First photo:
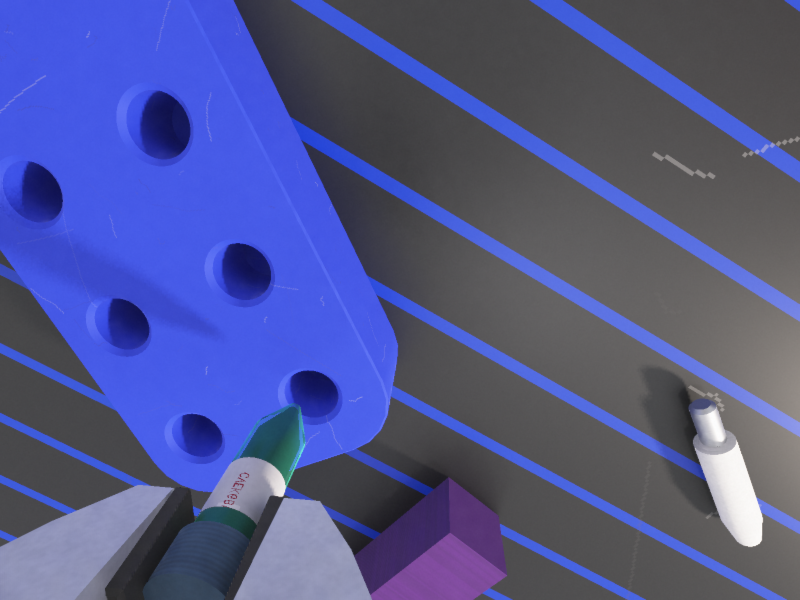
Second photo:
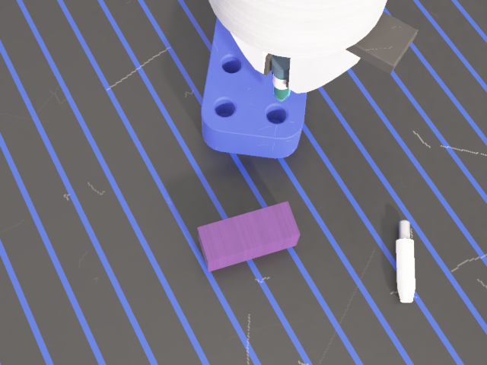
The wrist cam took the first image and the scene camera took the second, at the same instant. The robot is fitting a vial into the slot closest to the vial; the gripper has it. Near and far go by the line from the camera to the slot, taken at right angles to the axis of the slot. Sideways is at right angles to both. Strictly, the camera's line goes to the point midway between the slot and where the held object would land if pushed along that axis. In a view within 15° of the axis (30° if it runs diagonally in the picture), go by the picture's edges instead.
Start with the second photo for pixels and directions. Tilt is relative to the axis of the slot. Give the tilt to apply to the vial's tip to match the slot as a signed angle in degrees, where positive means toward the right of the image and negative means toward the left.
-3°
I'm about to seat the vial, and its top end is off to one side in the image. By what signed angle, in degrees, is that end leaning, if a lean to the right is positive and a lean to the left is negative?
-3°
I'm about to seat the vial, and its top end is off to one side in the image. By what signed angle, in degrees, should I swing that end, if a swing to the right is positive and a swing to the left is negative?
3°
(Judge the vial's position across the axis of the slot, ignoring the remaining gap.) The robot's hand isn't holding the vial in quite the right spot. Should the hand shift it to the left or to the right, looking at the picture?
It should shift it to the left.
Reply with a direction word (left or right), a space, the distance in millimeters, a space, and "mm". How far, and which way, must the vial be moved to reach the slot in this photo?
left 1 mm
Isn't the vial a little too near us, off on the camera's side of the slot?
No
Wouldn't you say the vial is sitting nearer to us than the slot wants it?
No
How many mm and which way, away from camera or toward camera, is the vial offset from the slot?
3 mm away from the camera.
